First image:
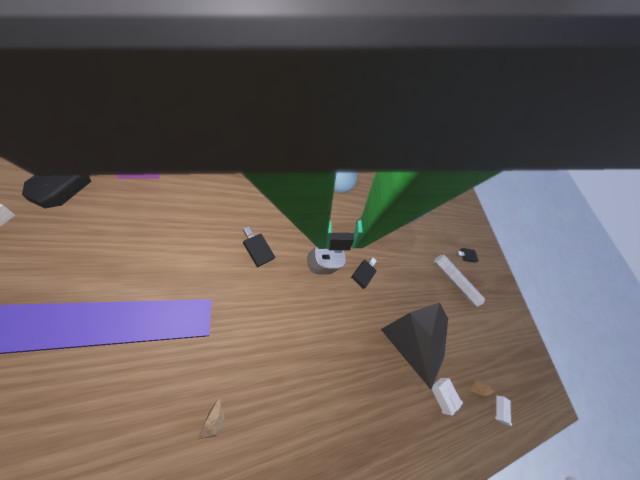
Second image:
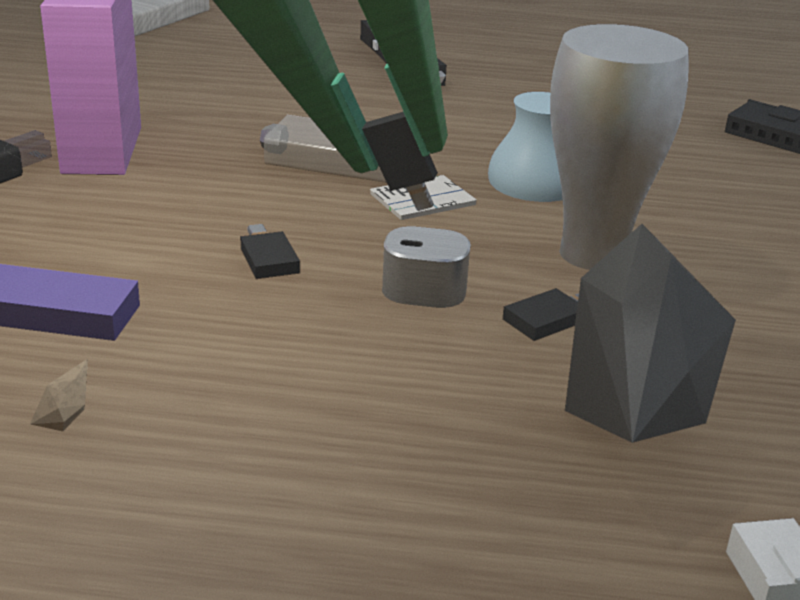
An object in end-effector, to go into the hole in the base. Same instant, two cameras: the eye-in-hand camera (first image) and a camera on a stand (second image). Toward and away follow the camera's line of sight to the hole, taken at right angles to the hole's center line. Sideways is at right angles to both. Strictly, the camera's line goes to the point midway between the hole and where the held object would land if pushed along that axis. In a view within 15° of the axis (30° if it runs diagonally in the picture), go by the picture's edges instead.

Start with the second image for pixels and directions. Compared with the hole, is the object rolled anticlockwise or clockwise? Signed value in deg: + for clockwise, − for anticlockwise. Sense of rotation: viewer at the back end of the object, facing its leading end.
8
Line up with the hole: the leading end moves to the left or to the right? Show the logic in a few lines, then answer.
Leading end at (425, 207), hole at (411, 243)
Gap along the axis ≈ 12.9 mm
Pushed straight in, it lands at (423, 244)
Its miss has a component of 11.6 px to the right
Scale that way ≈ 3.2 px/mm
Offset = 11.6 / 3.2 = 3.6 mm
So: Left
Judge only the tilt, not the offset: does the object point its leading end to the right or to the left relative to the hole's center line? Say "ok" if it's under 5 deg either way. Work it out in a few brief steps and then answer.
Leading end at (425, 207)
30 mm back along its center line: (387, 122)
If it were straight, that would be at (431, 115)
The difference has a component of 43.2 px to the left
At about 3.4 px/mm, that's 43.2 / 3.4 = 12.7 mm
Its back end leans asin(12.7 / 30) = 25° that way, so its leading end points to the right
So: Right
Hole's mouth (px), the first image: (326, 256)
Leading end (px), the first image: (338, 251)
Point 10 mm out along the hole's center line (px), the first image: (332, 252)
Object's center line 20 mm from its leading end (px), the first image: (340, 242)
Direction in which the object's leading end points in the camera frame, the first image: [-0.01, 0.34, 0.94]
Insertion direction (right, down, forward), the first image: [-0.42, 0.40, 0.81]
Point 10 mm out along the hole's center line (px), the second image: (413, 214)
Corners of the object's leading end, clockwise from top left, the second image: (418, 207), (434, 203), (432, 207), (415, 211)
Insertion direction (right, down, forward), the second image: [-0.04, 0.86, 0.51]
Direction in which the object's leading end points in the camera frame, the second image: [0.38, 0.80, 0.46]
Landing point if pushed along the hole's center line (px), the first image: (330, 257)
